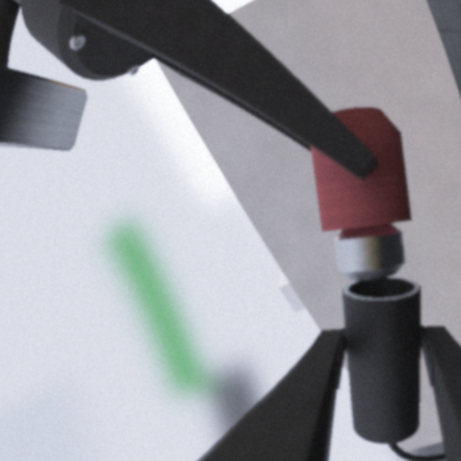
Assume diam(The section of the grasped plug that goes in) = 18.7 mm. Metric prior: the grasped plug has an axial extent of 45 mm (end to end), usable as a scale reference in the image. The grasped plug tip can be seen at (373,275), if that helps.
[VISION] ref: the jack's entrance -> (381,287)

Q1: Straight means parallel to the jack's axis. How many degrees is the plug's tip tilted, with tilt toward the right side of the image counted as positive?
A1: 5°
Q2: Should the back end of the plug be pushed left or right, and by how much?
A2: Right, 5°
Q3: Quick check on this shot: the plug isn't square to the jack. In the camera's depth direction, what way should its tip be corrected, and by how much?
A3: Away from the camera, 8°
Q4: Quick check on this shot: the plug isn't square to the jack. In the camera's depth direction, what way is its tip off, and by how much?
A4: Toward the camera, 8°
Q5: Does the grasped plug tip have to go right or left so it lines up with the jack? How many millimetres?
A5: Right, 2.2 mm
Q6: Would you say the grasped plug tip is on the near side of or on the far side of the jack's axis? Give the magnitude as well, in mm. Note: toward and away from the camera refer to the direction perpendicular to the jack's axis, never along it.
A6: Near side, 0.5 mm
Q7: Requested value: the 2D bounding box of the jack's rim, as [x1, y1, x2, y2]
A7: [347, 277, 415, 298]
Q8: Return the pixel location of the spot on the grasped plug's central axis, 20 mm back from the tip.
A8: (364,203)
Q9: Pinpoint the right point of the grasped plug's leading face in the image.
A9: (396,272)
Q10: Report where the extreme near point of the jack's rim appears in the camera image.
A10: (382,298)
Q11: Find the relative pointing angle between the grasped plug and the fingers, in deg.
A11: 41 degrees
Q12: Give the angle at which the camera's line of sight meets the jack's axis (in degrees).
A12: 72 degrees
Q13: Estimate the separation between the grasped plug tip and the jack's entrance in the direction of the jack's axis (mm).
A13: 3.6 mm
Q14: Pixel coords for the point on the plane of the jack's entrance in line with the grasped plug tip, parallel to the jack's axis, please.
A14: (373,288)
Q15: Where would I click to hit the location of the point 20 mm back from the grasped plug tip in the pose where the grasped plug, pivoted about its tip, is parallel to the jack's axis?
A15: (370,203)
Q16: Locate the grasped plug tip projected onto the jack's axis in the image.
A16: (381,274)
